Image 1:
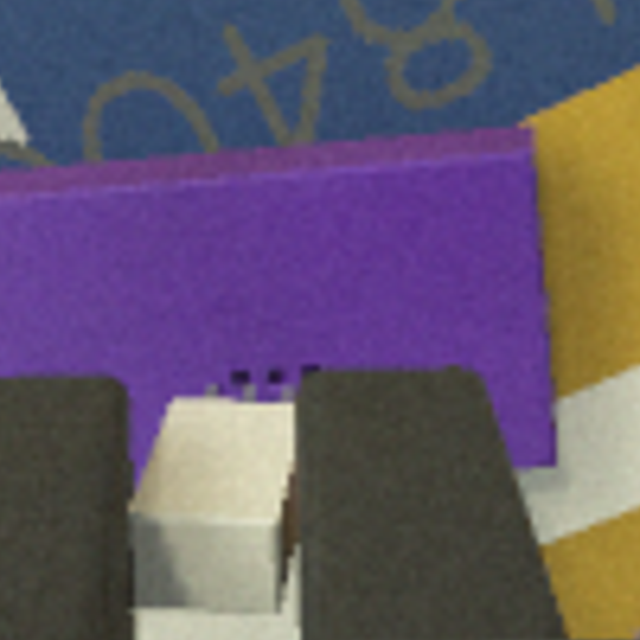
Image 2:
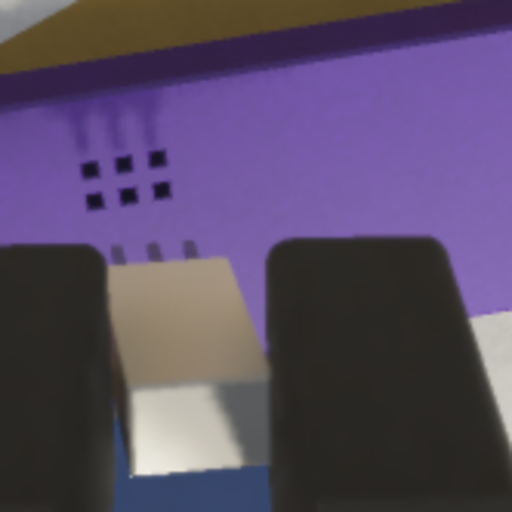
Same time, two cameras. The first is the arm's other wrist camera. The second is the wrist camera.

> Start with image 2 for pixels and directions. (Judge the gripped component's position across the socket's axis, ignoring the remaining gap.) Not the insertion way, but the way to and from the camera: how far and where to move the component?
3 mm closer to the camera

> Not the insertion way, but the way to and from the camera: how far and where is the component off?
3 mm too far from the camera

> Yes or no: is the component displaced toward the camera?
No

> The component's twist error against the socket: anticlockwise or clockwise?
The twist error is clockwise.

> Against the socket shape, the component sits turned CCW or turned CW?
CW

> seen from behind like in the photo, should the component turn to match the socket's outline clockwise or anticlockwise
anticlockwise
